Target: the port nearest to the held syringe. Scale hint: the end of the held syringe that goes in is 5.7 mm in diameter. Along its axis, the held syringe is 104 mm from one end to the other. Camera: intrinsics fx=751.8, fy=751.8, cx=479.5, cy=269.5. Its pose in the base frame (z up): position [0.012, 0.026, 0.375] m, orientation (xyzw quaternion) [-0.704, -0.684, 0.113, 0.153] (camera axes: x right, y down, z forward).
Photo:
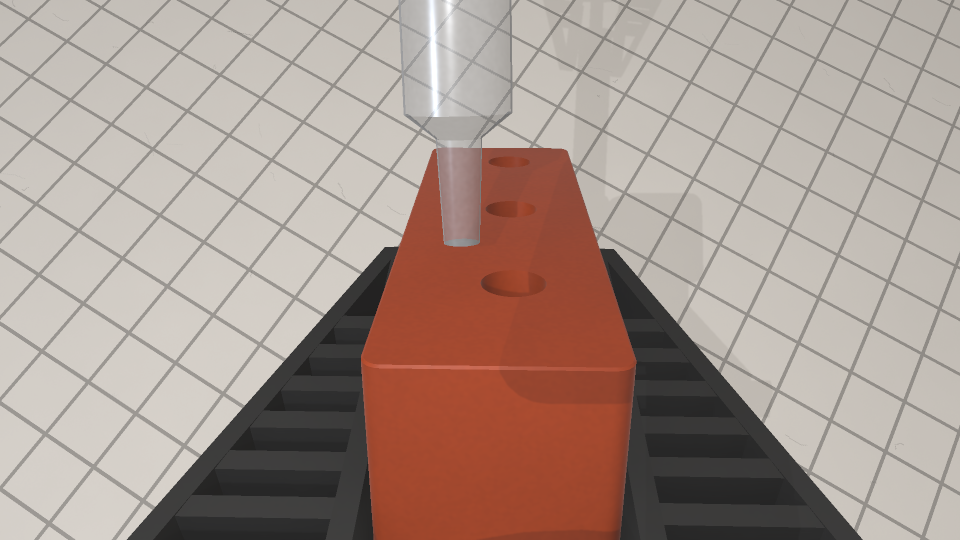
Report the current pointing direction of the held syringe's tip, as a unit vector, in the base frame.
[0.81, 0.02, -0.59]
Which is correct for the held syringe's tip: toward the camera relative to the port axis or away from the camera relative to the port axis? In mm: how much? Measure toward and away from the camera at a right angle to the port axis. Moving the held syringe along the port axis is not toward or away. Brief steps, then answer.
Tip at (461, 242), port at (513, 283)
Gap along the axis ≈ 4.3 mm
Pushed straight in, it lands at (462, 273)
Its miss has a component of 9.4 px away from the camera
Scale that way ≈ 3.14 px/mm
Offset = 9.4 / 3.14 = 3.0 mm
Answer: 3.0 mm away
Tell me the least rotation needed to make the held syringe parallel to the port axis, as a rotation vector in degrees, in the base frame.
[-1, 8, 0]
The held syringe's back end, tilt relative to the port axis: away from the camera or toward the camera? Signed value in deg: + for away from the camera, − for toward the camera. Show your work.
If it were straight, the held syringe would be seen about 69° from end-on
It's seen about 77° from end-on
Its back end leans 77 - 69 = 8° away from the camera, so its tip points toward the camera
Answer: +8
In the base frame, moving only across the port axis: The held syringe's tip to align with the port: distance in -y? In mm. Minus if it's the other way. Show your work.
Move right ≈ 6.6 mm, along [0.05, 1.00, 0.06]
Move away from the camera ≈ -3.0 mm, along [-0.70, 0.07, -0.71]
y: 6.6 × 1.0 + -3.0 × 0.07 = 6.4 mm
Answer: -6.4
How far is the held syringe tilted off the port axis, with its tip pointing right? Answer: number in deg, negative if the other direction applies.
+1
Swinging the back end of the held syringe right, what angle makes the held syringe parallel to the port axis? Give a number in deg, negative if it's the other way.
+1
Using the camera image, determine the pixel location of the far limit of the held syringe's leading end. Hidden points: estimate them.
(462, 238)
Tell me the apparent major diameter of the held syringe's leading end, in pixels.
36
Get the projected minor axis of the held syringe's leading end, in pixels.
8
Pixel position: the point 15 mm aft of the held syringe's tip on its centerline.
(458, 122)
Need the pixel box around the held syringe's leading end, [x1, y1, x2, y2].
[444, 238, 479, 246]
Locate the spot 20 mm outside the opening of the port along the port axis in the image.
(516, 124)
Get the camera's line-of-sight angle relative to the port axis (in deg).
66
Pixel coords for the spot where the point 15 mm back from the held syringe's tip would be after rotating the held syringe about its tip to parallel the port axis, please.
(460, 125)
